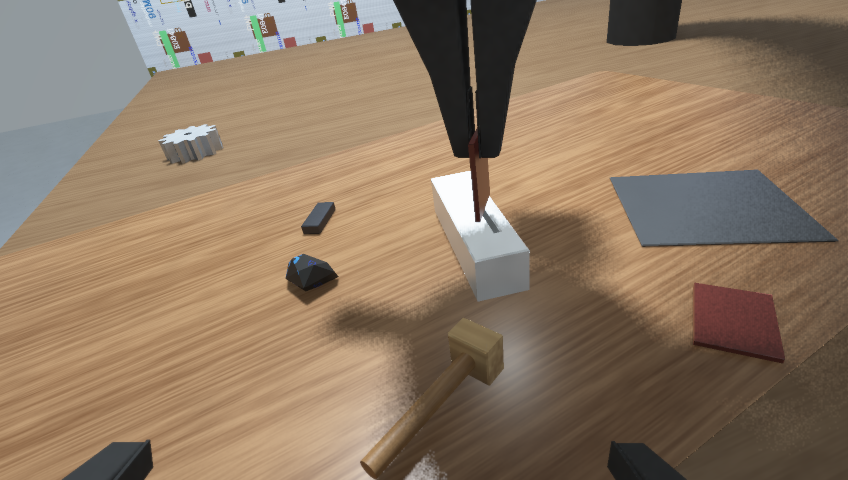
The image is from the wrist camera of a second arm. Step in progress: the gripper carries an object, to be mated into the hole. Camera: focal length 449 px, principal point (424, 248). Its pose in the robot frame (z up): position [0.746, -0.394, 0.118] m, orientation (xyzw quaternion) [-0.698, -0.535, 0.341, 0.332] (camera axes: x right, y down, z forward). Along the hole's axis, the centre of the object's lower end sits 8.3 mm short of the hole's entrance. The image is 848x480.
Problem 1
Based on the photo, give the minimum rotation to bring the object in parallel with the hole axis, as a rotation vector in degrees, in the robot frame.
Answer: [-1, 0, 0]
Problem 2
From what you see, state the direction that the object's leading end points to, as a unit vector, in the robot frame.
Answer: [0.00, 0.02, -1.00]
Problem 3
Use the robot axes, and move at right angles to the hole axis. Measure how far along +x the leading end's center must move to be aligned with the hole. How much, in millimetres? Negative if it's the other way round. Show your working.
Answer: Move right ≈ 1.8 mm, along [0.28, 0.96, 0.00]
Move farther from the camera ≈ 5.7 mm, along [-0.96, 0.28, 0.00]
x: 1.8 × 0.28 + 5.7 × -0.96 = -5.0 mm
=> -5.0
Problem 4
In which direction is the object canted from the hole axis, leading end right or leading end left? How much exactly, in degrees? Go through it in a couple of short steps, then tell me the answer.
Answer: Leading end at (483, 207)
30 mm back along its center line: (477, 137)
If it were straight, that would be at (478, 136)
The difference has a component of 1.5 px left
At about 2.71 px/mm, that's 1.5 / 2.71 = 0.6 mm
Its upper end leans asin(0.6 / 30) = 1° that way, so its leading end points right
=> right, 1 degree
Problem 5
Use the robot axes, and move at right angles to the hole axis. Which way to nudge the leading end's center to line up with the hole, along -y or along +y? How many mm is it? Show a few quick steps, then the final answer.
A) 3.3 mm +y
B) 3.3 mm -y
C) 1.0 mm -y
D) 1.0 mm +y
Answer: Move right ≈ 1.8 mm, along [0.28, 0.96, 0.00]
Move farther from the camera ≈ 5.7 mm, along [-0.96, 0.28, 0.00]
y: 1.8 × 0.96 + 5.7 × 0.28 = 3.3 mm
=> A
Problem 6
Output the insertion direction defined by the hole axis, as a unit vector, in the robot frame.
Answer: [0.00, 0.00, -1.00]
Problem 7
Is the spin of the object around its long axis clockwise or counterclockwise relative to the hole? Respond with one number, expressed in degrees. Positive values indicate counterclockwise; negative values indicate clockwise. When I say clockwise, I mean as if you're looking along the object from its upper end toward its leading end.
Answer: -27
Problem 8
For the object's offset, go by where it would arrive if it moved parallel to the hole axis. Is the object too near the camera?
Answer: Yes
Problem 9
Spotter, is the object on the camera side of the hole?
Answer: Yes
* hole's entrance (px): (487, 217)
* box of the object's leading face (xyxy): [475, 193, 490, 222]
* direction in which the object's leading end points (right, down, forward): [0.14, 0.83, 0.55]
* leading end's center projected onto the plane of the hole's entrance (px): (484, 224)
